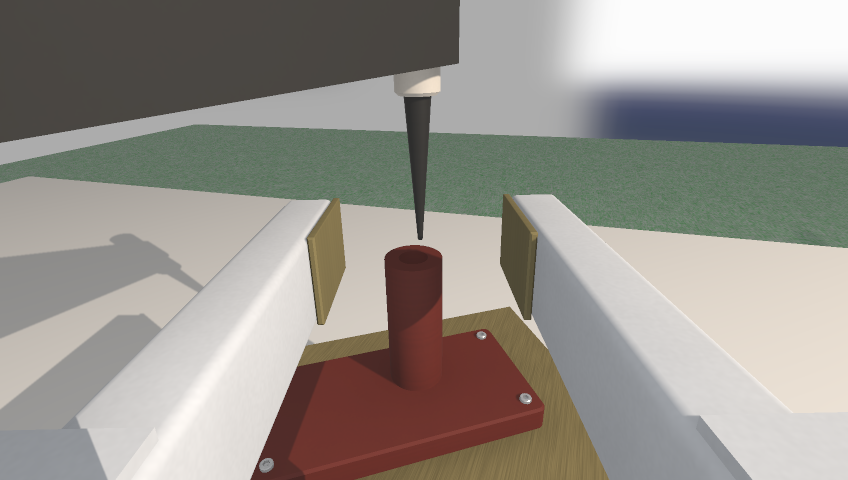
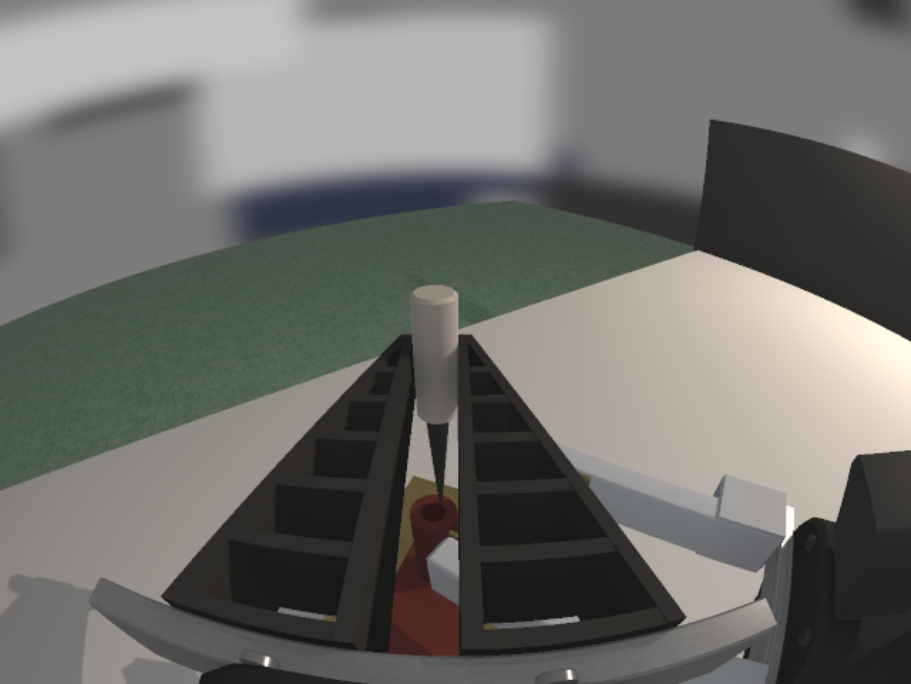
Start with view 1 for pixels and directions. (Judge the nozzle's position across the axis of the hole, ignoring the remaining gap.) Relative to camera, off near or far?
Near
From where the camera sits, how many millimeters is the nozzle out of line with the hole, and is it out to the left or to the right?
2.4 mm, to the right
